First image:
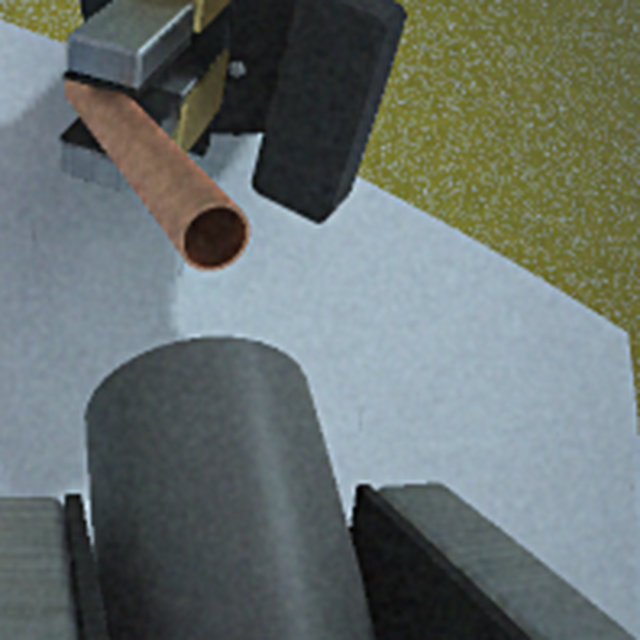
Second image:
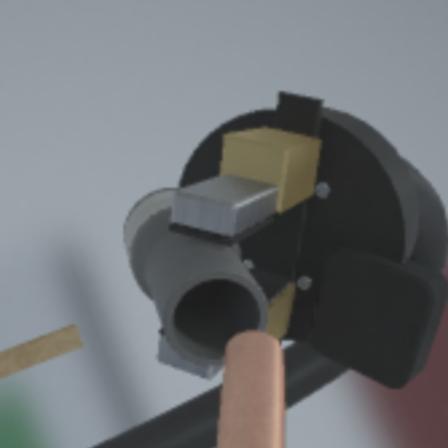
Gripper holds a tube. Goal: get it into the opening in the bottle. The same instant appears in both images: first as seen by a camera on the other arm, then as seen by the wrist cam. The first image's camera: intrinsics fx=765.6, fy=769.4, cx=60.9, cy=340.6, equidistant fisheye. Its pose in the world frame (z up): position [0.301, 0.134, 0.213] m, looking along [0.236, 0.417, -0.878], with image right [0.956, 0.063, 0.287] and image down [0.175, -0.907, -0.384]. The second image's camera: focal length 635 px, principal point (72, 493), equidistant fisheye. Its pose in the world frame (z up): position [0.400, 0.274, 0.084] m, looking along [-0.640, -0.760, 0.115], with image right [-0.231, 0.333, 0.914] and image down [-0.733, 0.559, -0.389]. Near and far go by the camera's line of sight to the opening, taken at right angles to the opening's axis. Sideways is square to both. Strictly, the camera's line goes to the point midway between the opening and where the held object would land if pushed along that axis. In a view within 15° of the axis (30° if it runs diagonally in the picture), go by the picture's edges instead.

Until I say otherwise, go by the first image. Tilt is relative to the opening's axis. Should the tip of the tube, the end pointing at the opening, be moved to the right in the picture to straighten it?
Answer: No
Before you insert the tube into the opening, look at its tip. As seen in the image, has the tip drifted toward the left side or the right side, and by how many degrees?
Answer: The right side, 12.7 degrees
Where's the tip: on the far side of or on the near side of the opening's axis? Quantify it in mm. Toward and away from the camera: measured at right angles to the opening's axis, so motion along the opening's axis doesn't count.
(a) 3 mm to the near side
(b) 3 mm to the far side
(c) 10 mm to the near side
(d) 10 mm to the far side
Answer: b
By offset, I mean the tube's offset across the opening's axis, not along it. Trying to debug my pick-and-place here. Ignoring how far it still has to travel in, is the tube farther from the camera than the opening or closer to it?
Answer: Farther
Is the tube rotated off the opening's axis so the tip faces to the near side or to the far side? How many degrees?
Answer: Near side, 10.5 deg
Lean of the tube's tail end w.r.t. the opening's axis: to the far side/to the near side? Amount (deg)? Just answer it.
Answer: Far side, 10.5 deg
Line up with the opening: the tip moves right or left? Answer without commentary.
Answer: Left
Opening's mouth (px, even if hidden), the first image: (197, 411)
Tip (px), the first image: (215, 237)
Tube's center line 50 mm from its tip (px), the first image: (120, 126)
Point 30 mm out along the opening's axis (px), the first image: (163, 231)
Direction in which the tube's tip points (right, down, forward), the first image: [0.19, 0.54, -0.82]
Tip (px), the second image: (254, 355)
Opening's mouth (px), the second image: (216, 320)
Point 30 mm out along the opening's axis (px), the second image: (250, 391)
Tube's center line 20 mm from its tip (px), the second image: (252, 431)
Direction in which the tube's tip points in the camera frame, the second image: [0.22, -0.74, 0.64]
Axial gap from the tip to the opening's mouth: 30 mm
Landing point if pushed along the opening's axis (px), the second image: (218, 289)
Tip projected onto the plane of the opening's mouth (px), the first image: (261, 414)
